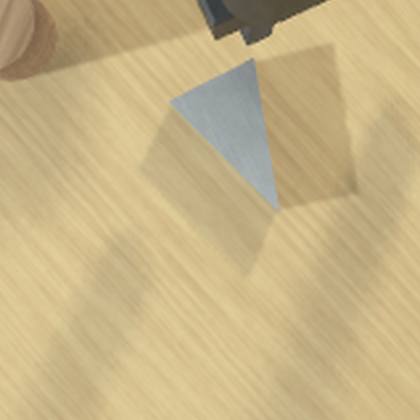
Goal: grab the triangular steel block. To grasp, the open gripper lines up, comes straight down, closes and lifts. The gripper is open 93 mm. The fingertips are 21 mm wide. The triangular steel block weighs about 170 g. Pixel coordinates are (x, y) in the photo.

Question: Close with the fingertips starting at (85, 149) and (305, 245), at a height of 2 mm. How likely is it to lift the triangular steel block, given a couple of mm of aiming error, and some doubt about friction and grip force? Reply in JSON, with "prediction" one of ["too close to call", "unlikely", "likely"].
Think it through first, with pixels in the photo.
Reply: Way in: clear.
The fingers overlap it by 20 mm from their tips.
Width at the pads: 9 mm
Once gripped, the pads press on it about 20° from head-on.
Weight: about 170 g
Center of mass: (233, 124), 34 mm horizontally from the middle of where it's gripped
The pads can hold that.
Answer: {"prediction": "likely"}
